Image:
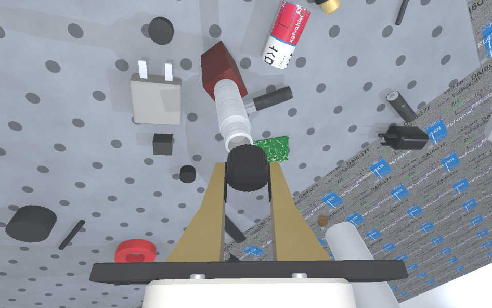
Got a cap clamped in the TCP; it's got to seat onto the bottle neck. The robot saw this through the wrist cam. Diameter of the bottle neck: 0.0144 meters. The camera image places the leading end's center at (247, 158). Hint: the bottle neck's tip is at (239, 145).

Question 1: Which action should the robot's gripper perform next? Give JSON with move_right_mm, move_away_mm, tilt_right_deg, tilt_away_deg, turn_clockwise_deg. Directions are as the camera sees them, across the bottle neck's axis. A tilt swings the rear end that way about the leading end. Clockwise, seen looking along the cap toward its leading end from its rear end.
{"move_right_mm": -2.2, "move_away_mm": -3.2, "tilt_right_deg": 10, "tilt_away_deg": -5, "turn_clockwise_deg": 0}
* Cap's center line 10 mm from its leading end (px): (247, 173)
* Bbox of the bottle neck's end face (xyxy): [225, 133, 253, 156]
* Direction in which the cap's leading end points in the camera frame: [-0.01, -0.71, 0.71]
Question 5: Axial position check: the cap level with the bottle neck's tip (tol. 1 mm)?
No
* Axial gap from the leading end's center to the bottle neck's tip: 8.0 mm
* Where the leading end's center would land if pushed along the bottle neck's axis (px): (244, 149)
